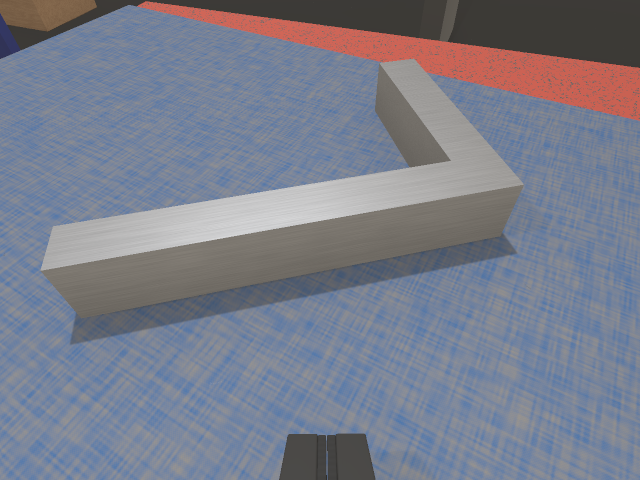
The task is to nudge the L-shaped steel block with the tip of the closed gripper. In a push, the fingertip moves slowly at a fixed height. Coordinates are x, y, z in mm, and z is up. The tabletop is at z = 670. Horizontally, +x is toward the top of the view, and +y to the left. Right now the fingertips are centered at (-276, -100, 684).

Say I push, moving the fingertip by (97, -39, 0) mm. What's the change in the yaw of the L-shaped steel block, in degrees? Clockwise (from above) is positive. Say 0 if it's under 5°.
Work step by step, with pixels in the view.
The push goes from (327, 465) to (422, 192).
In the view, it goes mostly up.
The center of mass is at (349, 189).
The push's line passes right of the center of mass.
Pushing up, right of the center of mass, turns it counterclockwise.
Answer: -10

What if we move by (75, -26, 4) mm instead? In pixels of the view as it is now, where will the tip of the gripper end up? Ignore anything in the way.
(397, 226)

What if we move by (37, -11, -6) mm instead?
(362, 337)

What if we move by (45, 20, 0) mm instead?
(262, 305)
